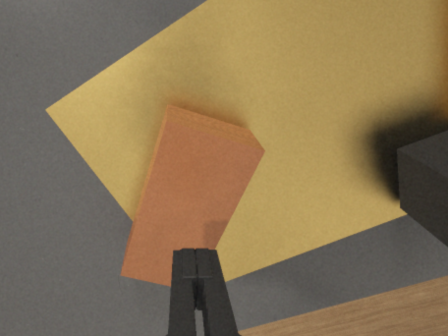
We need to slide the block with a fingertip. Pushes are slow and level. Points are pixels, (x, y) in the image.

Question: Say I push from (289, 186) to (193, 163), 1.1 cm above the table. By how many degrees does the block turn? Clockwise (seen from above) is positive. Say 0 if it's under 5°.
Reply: -34

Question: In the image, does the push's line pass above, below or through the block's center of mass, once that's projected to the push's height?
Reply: Above it

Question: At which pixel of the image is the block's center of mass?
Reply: (181, 206)

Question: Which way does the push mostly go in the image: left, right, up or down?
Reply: left
